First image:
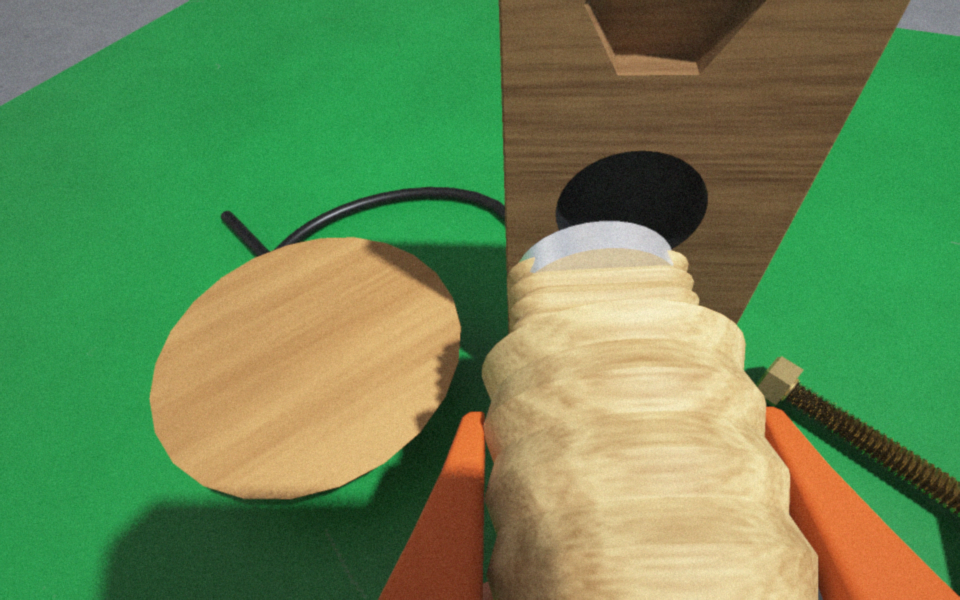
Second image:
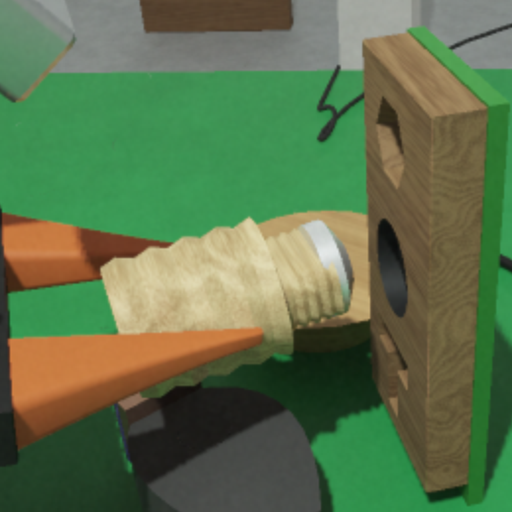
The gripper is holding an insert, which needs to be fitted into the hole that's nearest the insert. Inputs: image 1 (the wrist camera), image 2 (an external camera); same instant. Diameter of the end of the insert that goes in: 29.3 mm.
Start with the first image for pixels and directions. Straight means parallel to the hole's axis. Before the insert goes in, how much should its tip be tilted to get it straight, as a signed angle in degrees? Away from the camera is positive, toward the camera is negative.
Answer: +6°
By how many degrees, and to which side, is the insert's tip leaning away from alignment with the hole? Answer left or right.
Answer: 5 degrees, left
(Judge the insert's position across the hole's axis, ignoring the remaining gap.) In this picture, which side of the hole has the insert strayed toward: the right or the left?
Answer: It has strayed toward the left.
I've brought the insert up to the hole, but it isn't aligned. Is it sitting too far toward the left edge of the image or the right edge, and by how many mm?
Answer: The left edge, 8 mm
